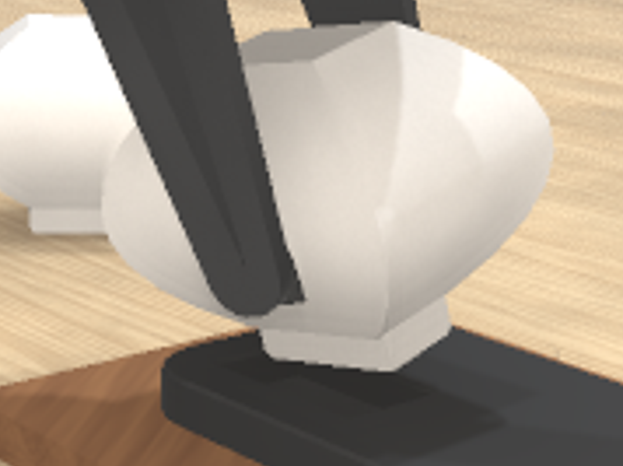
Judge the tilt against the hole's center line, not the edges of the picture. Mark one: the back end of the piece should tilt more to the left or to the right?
right

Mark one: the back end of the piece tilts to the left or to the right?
left

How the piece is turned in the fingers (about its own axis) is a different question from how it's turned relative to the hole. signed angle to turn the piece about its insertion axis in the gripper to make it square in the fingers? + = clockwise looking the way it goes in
-10°

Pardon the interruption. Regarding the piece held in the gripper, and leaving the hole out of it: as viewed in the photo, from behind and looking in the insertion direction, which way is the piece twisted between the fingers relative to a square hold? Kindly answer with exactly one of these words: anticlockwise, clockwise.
clockwise

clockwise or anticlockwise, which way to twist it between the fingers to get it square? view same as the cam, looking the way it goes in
anticlockwise

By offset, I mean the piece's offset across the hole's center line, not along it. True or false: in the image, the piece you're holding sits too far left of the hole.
False

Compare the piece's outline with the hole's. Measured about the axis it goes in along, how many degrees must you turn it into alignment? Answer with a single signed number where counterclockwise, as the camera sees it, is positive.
-5 degrees

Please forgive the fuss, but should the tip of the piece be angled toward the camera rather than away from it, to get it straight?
Yes

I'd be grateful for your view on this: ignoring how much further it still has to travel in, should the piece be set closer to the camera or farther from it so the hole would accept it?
closer
